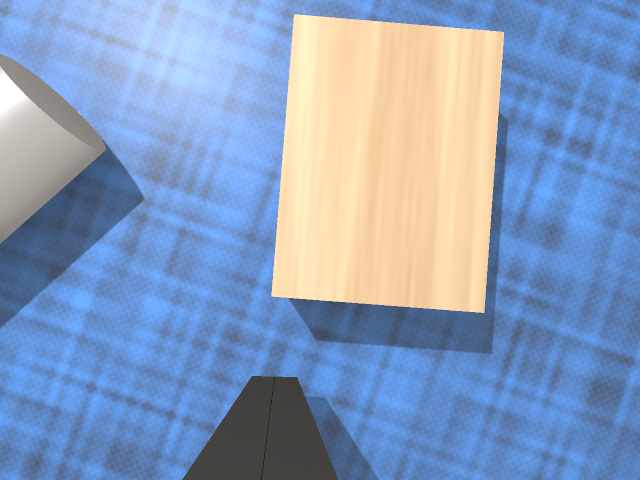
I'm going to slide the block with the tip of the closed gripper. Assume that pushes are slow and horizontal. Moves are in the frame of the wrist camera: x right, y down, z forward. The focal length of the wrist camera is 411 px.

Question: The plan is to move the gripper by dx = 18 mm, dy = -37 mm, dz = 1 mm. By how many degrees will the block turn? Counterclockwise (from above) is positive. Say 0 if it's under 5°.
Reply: 0

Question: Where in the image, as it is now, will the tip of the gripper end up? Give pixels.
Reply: (338, 258)

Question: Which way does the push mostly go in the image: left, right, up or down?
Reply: up

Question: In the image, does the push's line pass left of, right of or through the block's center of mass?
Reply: Through it

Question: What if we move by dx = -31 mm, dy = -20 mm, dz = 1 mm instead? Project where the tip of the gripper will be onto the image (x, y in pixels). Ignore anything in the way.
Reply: (168, 318)
